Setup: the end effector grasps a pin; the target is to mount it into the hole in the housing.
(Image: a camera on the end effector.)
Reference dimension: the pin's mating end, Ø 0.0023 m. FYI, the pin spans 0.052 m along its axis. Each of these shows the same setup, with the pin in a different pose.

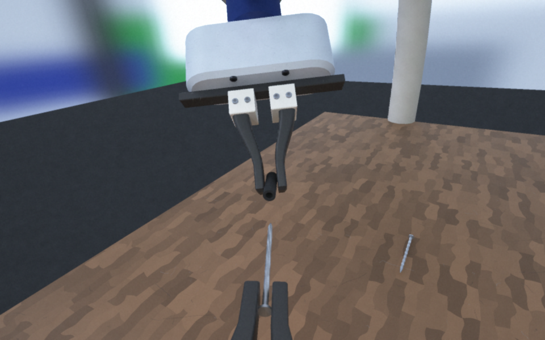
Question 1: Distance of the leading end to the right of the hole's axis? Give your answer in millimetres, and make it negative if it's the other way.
3

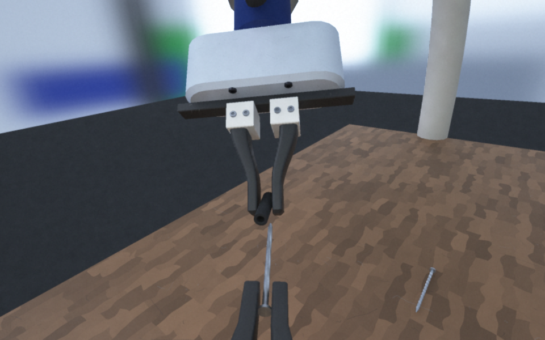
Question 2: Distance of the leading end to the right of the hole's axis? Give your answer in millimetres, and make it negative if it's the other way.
6

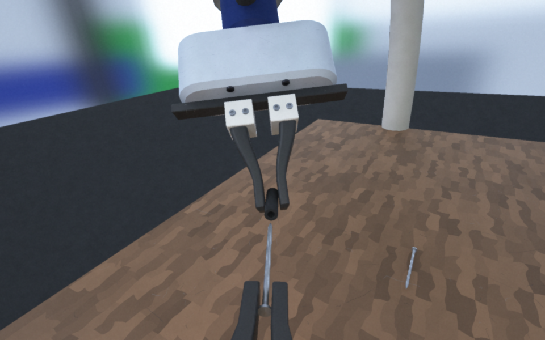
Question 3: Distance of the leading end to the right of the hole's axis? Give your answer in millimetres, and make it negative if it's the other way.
0

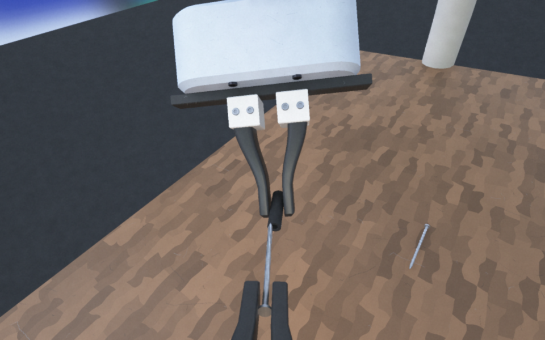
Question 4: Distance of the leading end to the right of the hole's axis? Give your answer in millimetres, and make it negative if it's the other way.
-2

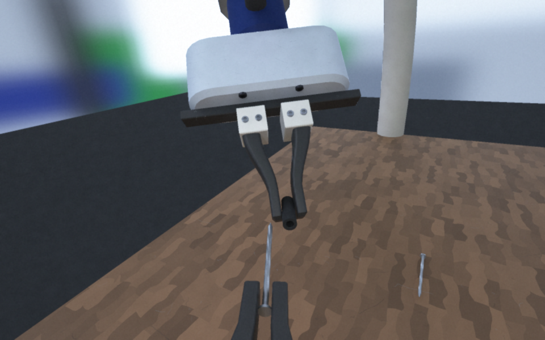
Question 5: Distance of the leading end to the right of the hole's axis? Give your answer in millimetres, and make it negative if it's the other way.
-10

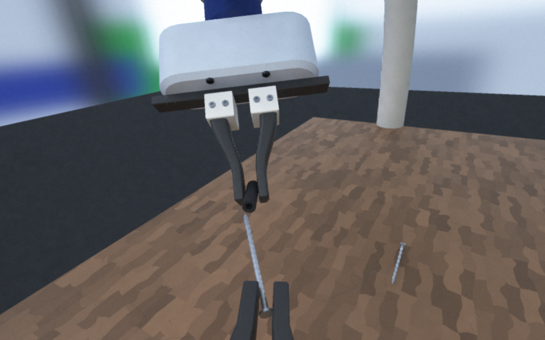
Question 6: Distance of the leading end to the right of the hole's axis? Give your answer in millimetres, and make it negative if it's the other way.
-1

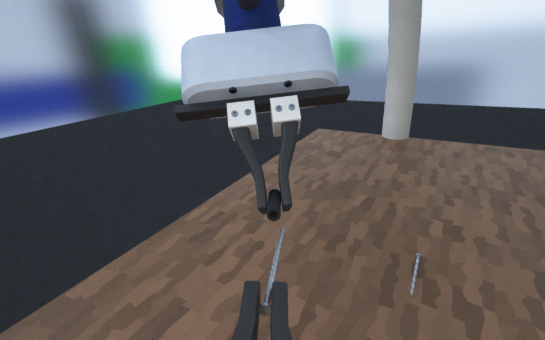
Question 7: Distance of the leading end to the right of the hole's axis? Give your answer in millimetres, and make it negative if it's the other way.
5

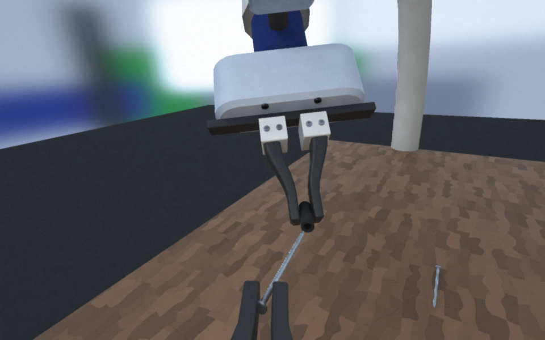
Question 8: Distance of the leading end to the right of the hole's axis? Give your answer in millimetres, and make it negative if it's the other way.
-2
